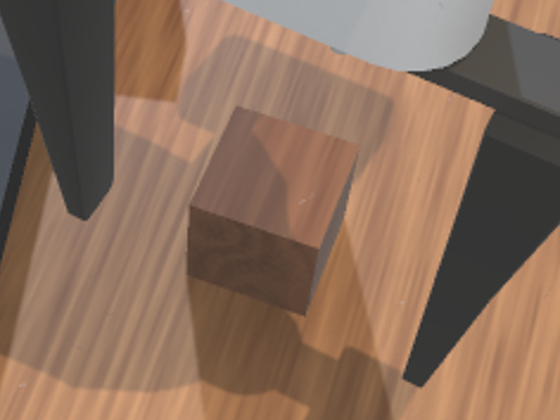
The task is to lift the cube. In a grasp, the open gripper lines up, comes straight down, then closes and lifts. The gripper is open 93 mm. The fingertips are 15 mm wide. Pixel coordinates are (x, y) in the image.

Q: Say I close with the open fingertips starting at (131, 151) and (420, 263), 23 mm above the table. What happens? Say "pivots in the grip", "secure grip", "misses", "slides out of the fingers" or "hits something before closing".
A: secure grip
